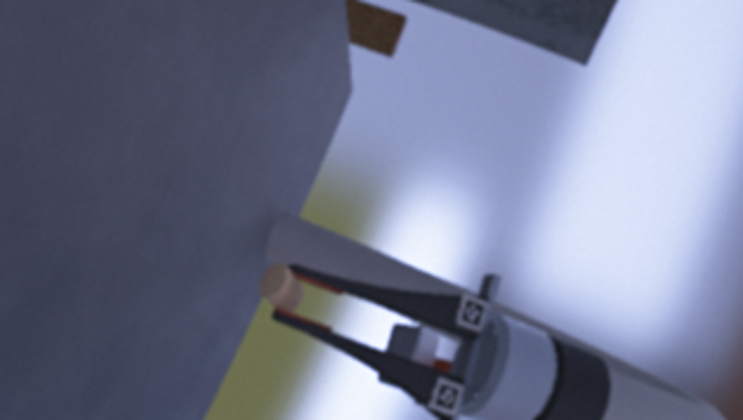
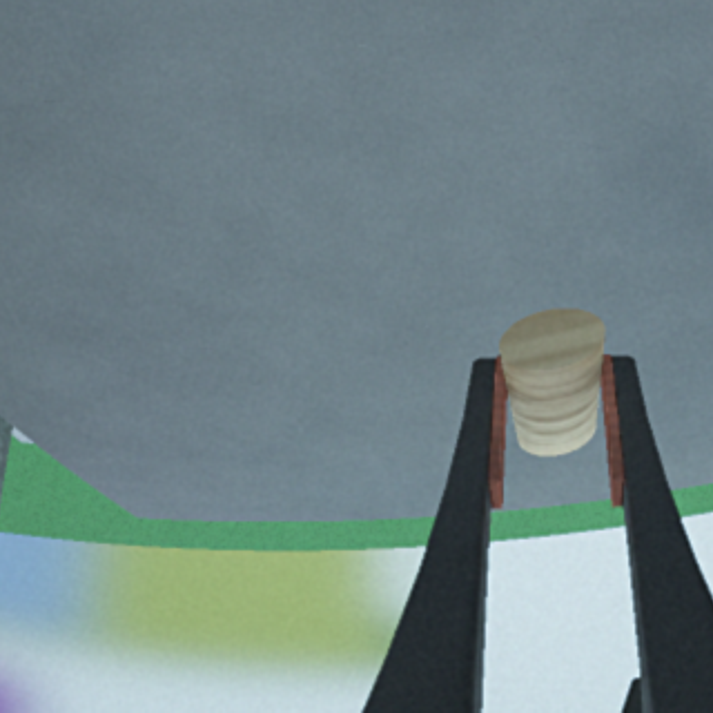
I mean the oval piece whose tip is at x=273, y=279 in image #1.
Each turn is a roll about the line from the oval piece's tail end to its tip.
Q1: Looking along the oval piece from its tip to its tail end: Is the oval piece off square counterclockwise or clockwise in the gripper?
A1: Clockwise

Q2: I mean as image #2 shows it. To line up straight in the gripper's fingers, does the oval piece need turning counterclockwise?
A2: No

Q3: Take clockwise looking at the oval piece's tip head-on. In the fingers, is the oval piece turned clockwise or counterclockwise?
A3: Clockwise
